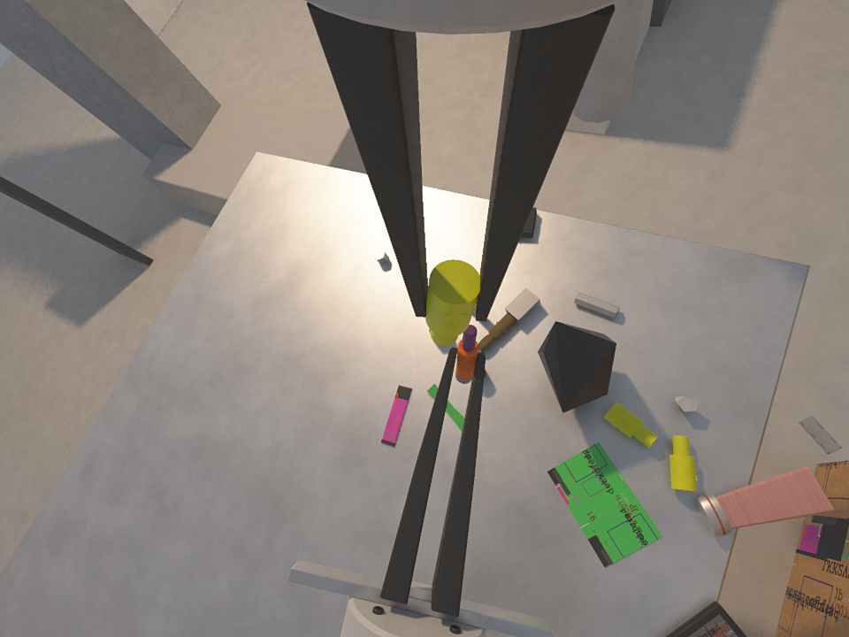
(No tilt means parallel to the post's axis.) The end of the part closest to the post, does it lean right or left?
It leans left.

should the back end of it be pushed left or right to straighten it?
left

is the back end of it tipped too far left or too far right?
right

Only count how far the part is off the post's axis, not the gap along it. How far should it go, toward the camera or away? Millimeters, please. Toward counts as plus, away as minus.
-3.6 mm

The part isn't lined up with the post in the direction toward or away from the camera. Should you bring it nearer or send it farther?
Farther

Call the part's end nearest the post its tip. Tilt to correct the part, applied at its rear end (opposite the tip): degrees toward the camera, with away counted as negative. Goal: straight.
5°

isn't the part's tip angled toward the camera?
yes

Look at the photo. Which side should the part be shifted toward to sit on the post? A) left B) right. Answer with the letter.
B

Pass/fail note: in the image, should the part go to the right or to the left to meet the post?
To the right

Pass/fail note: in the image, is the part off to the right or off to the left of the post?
Off to the left
